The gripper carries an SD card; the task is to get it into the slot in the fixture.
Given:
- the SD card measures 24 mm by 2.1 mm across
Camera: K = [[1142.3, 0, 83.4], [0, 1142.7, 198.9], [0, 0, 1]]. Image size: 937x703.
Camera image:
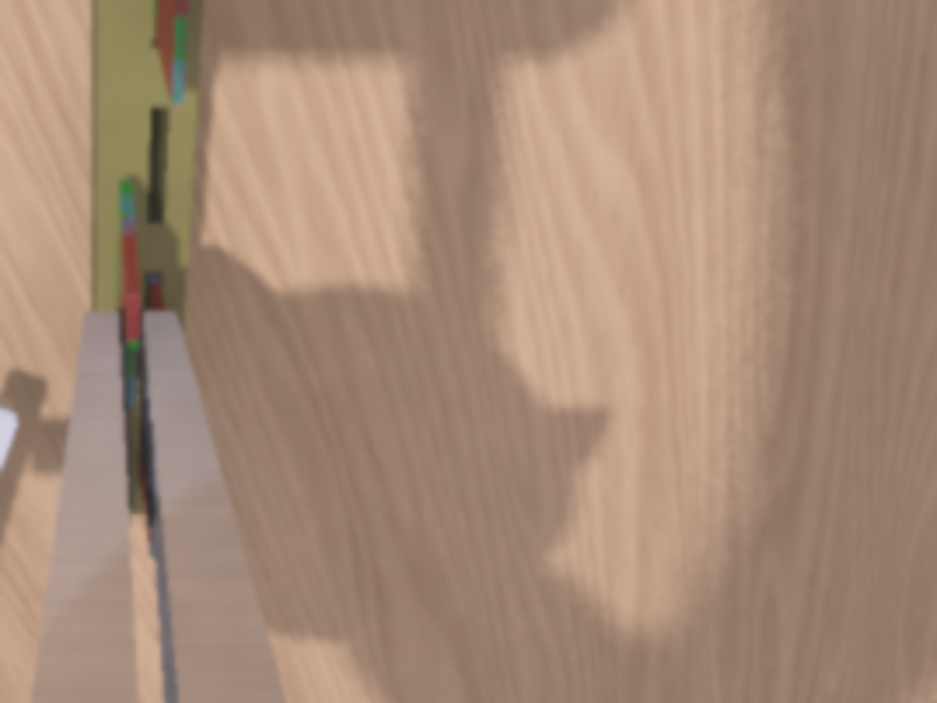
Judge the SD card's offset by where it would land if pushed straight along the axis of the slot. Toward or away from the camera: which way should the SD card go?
Toward the camera

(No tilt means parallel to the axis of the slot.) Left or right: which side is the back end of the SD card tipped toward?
Left

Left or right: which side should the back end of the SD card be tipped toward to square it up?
Right

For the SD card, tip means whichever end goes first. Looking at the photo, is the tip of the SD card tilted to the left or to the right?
To the right.

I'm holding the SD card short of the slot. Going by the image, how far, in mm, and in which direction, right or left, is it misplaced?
8.1 mm, left

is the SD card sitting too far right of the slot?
no
